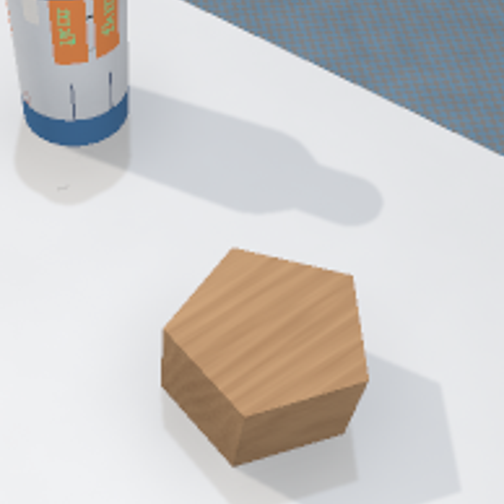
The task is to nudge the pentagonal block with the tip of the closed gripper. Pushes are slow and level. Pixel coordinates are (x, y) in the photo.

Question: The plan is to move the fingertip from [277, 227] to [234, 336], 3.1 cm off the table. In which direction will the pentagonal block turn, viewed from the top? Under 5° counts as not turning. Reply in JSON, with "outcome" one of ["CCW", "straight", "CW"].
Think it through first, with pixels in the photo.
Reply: In the photo, it goes mostly down.
The center of mass is at [264, 357]. Projected to the push's height, it's at [269, 338].
The push's line passes left of the center of mass.
Pushing down, left of the center of mass, turns it counterclockwise.
Answer: {"outcome": "CCW"}
